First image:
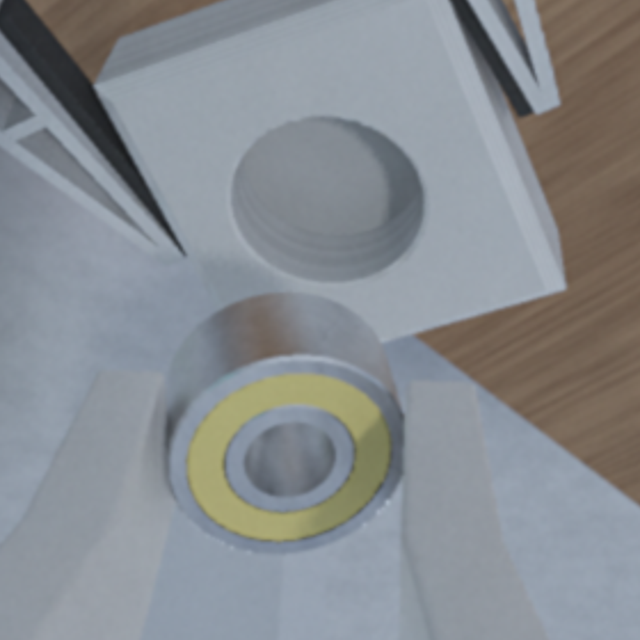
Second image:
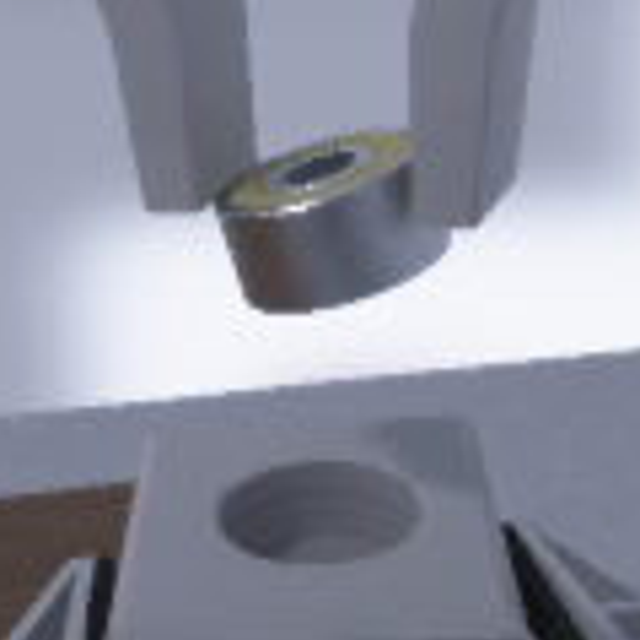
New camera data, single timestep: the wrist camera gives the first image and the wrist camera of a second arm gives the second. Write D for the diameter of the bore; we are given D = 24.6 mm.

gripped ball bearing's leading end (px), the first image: (278, 388)
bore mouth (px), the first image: (326, 205)
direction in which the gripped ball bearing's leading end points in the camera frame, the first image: [-0.16, -0.38, 0.91]
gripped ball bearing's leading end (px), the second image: (345, 265)
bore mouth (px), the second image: (319, 506)
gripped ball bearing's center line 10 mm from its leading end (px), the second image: (321, 182)
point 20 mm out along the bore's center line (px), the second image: (310, 354)
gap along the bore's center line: 29.0 mm
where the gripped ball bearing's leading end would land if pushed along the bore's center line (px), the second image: (355, 489)
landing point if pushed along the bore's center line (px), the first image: (305, 237)

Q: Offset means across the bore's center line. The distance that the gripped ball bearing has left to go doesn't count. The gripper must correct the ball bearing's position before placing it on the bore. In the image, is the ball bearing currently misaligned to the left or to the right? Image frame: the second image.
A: To the right

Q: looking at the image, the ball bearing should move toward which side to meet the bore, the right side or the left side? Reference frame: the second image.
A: the left side

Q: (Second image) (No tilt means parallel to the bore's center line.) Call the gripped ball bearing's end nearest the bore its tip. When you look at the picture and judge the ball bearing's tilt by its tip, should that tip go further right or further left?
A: The tip should go further left.

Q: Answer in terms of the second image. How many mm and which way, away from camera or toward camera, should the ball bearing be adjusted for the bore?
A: 3.6 mm toward the camera.

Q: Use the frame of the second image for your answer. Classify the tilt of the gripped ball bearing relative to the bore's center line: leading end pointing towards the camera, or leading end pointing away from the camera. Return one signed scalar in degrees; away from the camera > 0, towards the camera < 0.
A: -1

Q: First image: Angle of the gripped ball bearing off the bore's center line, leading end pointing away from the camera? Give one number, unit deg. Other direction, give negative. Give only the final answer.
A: +6

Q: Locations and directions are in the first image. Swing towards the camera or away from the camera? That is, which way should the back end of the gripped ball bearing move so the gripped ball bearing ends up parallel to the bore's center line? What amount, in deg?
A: 6° away

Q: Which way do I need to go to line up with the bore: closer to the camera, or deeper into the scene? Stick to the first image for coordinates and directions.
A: Closer to the camera.

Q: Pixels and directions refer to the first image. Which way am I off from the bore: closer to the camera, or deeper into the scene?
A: Deeper into the scene.
